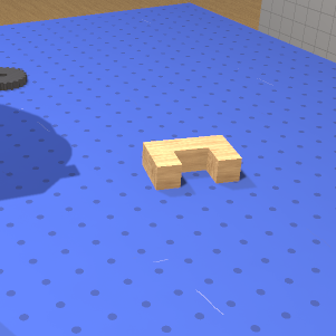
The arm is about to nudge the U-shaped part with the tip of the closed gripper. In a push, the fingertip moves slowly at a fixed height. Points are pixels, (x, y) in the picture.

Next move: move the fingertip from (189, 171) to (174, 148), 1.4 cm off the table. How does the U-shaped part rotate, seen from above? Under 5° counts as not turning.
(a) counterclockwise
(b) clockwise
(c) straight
b
